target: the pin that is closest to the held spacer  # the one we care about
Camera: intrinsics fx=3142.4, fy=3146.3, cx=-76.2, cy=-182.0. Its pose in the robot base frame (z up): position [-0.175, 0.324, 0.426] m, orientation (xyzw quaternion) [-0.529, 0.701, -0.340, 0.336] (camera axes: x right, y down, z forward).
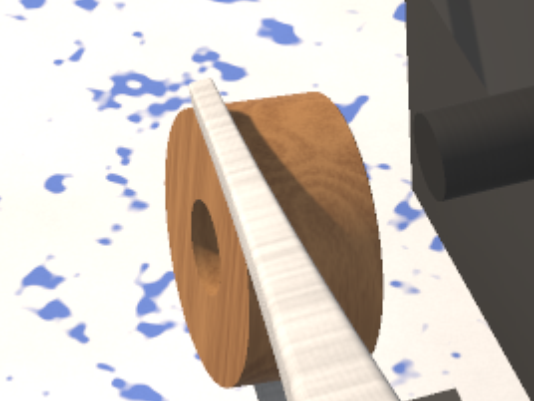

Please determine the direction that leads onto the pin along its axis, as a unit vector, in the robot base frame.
[0.00, -1.00, 0.00]

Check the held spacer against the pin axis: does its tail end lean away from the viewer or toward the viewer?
toward

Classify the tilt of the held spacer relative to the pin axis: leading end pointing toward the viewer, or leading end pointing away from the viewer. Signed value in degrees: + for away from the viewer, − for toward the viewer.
+5

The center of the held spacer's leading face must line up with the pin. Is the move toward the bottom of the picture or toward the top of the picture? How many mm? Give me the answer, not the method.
7.8 mm up

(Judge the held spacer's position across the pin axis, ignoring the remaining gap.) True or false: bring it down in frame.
False

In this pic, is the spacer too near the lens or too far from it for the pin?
Too far

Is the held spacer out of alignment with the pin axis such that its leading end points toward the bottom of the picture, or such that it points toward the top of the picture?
down

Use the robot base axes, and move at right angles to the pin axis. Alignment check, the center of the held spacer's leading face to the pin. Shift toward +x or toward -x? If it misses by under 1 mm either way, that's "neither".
neither

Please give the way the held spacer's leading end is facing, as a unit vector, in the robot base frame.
[0.01, -0.99, -0.12]

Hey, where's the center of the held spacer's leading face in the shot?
(334, 229)

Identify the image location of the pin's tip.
(429, 156)

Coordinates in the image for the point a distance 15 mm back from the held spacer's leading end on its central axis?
(246, 242)

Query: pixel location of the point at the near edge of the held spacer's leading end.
(378, 221)

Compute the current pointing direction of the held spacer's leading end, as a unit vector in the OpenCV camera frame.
[0.97, -0.11, 0.19]

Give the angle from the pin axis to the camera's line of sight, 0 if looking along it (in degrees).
76

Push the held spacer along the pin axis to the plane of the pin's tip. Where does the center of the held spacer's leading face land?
(430, 206)

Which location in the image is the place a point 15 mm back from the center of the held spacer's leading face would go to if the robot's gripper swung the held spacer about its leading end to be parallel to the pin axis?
(245, 250)
